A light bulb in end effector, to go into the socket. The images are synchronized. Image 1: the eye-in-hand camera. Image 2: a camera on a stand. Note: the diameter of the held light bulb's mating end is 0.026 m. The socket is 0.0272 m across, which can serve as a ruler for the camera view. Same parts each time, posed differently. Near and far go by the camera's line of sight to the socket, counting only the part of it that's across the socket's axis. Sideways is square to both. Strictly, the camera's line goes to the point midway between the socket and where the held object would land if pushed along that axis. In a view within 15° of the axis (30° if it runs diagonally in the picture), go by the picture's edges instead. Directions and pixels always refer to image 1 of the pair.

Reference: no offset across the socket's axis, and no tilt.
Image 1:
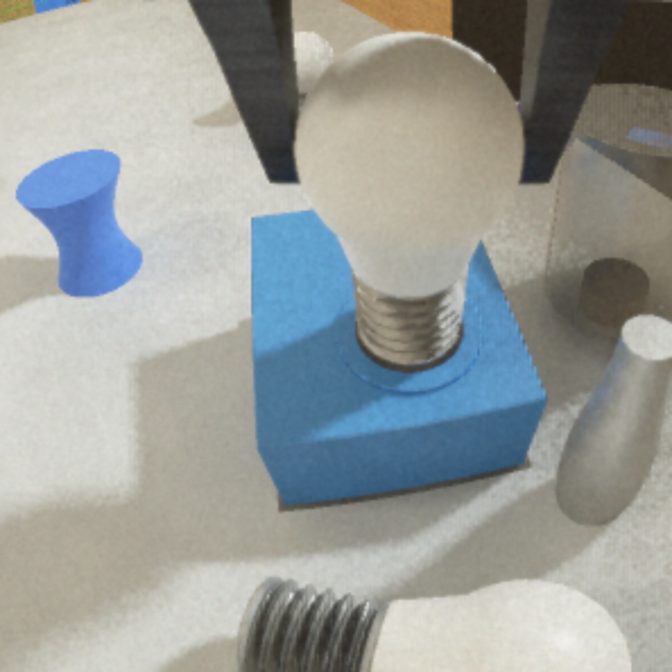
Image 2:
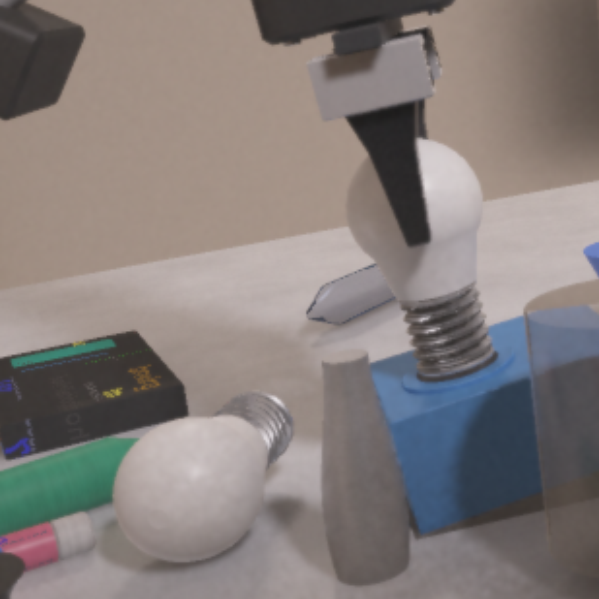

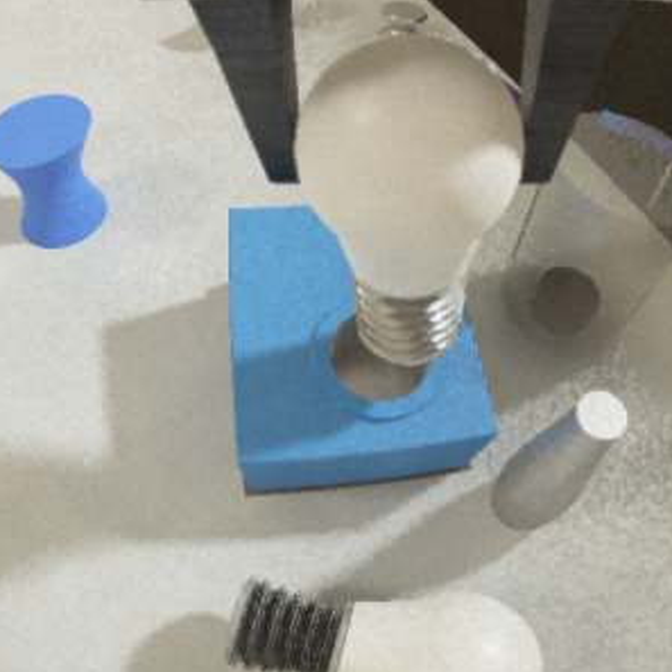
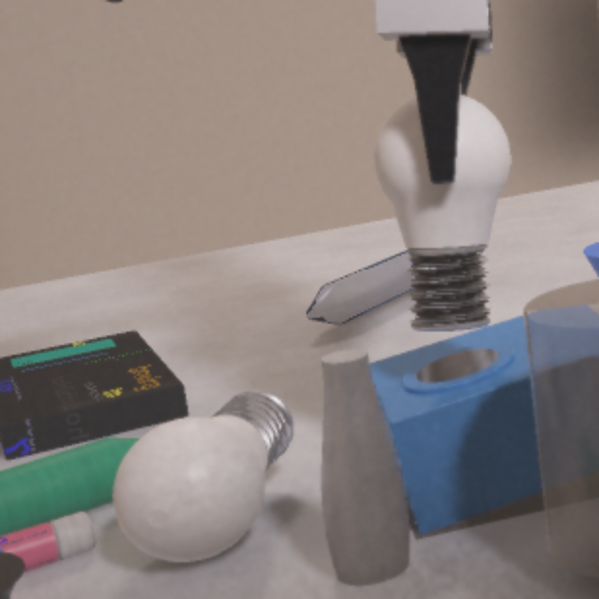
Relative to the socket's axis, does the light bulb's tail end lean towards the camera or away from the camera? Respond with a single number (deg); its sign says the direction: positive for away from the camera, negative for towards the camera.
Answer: 8

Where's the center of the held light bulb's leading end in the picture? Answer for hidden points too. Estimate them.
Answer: (409, 325)

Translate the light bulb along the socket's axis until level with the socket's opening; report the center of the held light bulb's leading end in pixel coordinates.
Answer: (400, 349)

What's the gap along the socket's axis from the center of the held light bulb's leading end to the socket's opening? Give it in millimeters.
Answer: 14.7 mm

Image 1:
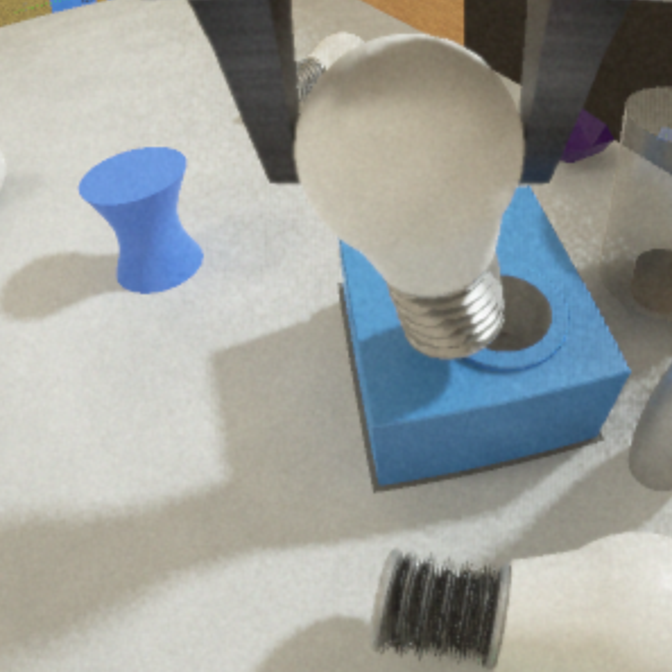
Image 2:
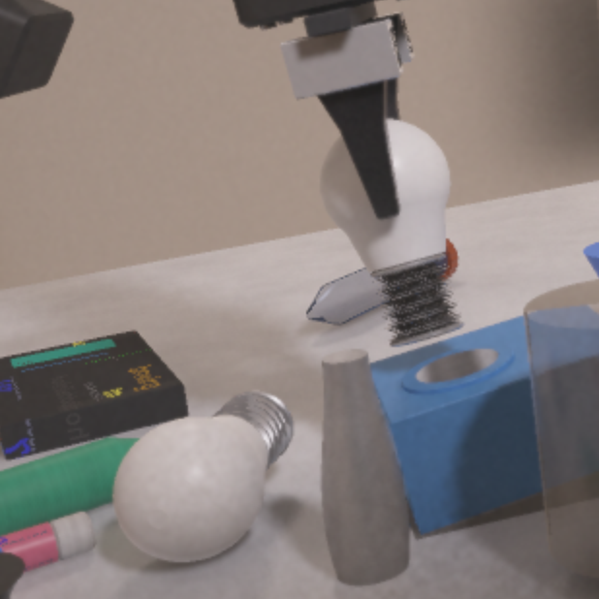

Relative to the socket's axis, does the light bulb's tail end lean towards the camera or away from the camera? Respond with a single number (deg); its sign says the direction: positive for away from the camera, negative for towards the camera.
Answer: -4

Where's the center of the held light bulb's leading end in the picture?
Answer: (454, 318)

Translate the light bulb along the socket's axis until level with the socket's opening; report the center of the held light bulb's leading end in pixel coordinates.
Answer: (452, 337)

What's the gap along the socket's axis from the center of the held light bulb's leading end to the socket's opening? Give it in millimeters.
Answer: 7.7 mm

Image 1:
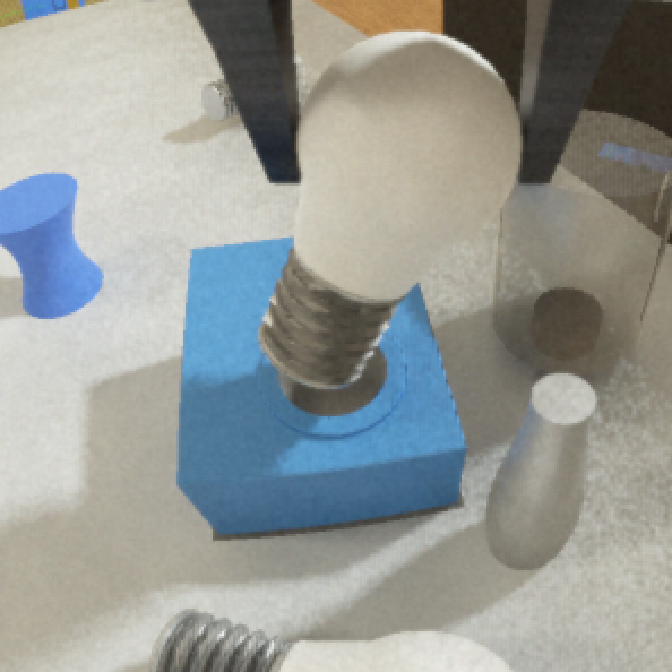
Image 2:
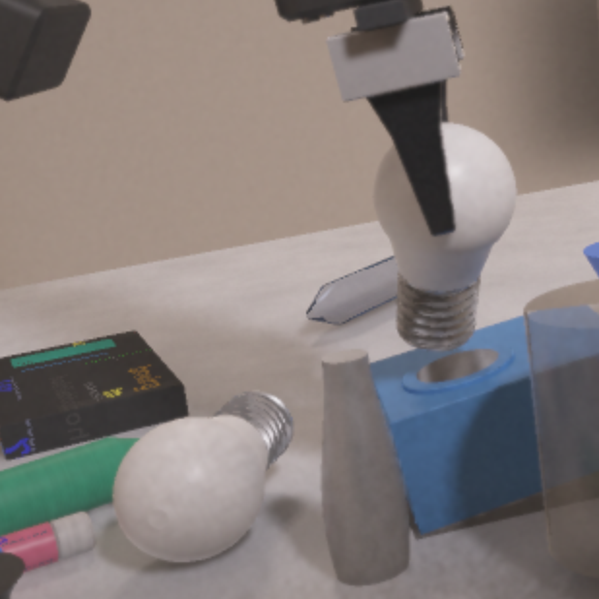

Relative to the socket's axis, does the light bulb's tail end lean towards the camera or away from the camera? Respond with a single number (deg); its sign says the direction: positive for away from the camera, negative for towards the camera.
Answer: 11

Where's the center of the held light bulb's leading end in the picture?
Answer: (310, 351)

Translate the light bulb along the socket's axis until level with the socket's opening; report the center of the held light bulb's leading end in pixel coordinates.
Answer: (317, 382)

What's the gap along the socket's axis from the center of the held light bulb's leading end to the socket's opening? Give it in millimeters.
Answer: 13.2 mm

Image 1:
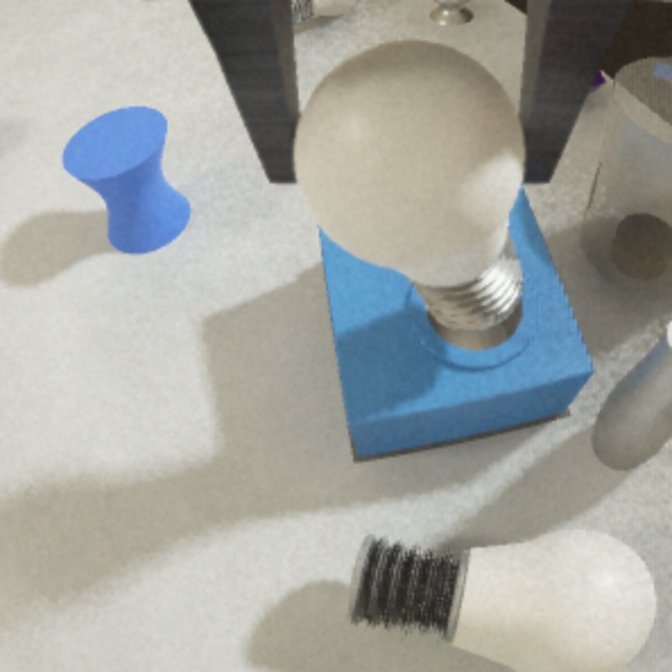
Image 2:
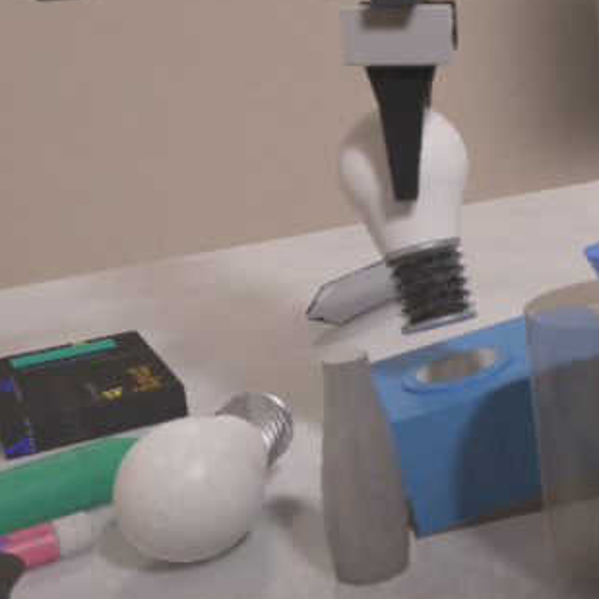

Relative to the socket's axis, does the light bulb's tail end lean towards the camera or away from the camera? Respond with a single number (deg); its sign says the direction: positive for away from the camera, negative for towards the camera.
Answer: -5

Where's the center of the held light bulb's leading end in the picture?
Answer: (475, 288)

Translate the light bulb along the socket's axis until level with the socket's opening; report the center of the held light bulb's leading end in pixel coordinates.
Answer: (470, 312)

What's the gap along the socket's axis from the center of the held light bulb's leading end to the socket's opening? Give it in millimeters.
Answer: 13.9 mm

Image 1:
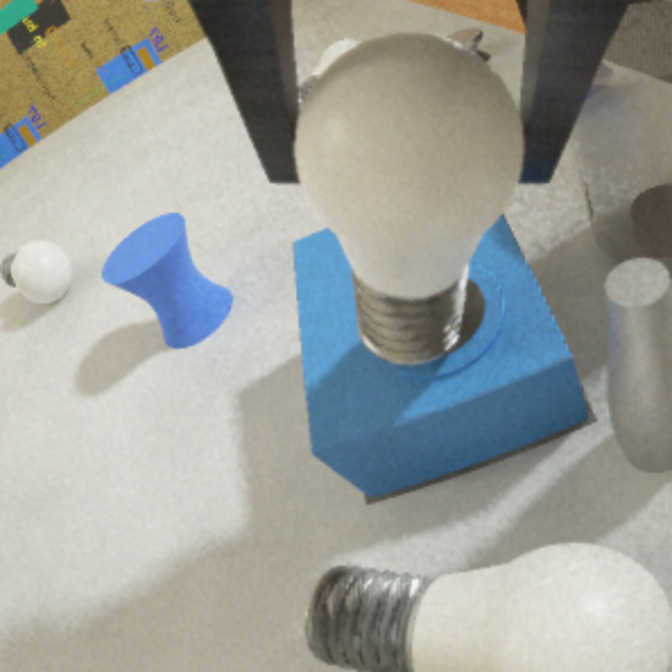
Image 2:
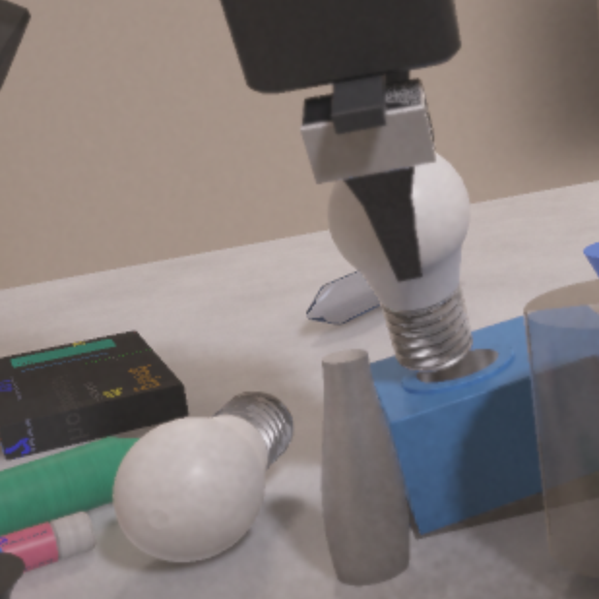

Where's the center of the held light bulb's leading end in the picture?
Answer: (409, 325)

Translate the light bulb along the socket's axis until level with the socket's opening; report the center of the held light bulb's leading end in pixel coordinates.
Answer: (417, 337)

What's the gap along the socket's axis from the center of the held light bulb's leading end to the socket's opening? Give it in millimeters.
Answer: 5.7 mm
